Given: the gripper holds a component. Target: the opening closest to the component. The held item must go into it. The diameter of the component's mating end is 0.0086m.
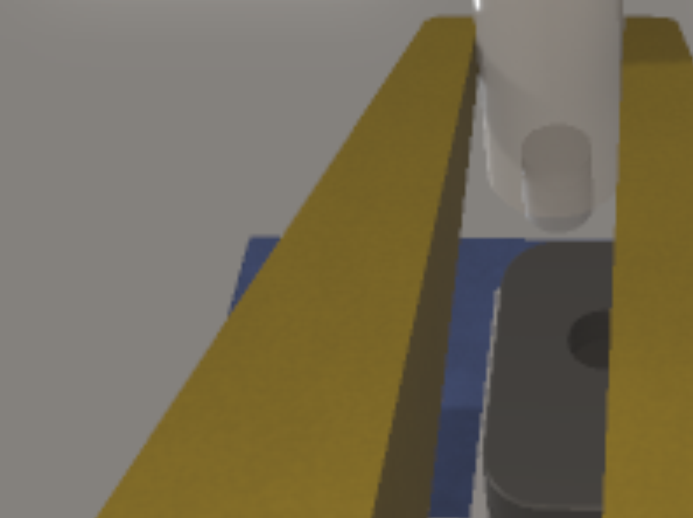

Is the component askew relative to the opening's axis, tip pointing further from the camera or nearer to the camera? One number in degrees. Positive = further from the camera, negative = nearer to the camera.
0
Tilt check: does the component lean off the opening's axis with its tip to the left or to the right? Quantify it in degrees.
0 degrees
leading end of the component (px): x=558, y=208
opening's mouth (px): x=603, y=339
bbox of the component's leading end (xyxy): [526, 185, 591, 232]
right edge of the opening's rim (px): x=640, y=337
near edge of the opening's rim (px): x=605, y=369
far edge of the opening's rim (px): x=602, y=310
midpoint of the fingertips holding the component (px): x=552, y=29
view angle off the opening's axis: 39 degrees
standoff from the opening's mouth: 2.49 cm
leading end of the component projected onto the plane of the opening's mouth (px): x=565, y=340
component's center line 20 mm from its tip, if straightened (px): x=553, y=87
